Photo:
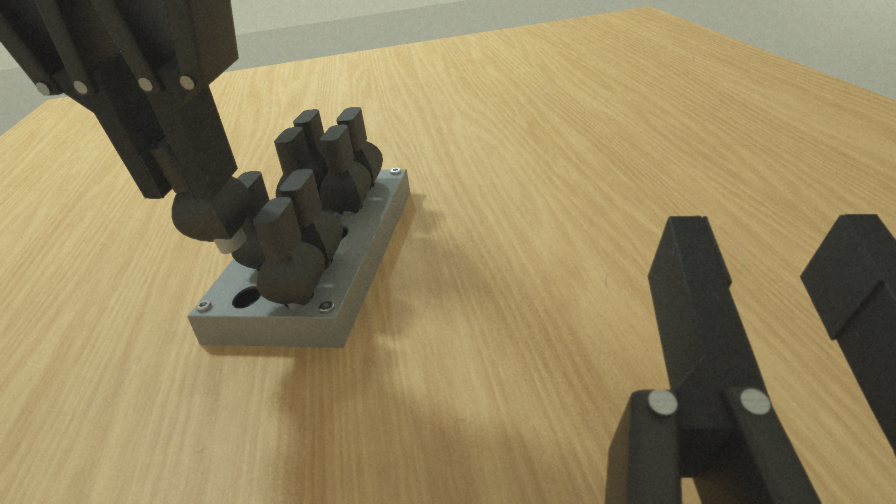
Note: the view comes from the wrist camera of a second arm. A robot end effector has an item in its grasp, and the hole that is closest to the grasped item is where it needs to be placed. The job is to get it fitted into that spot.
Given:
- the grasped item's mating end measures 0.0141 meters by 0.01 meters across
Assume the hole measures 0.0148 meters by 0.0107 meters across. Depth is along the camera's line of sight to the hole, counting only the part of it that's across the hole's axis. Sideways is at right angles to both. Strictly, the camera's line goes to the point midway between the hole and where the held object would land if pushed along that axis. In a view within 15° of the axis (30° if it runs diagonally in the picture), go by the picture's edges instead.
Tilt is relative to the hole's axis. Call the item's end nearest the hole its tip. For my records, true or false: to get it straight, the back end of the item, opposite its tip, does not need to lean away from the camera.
True

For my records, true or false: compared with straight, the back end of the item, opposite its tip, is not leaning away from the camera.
False

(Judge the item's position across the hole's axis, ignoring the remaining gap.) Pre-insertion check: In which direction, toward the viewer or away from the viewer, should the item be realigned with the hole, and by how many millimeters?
Away from the viewer, 2.5 mm

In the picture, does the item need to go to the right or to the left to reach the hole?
It needs to go to the left.

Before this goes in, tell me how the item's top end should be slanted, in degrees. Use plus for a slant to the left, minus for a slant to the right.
-8.9°

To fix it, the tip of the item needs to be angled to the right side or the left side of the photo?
It needs to be angled to the left side.

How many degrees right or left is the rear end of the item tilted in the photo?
8.9° left.
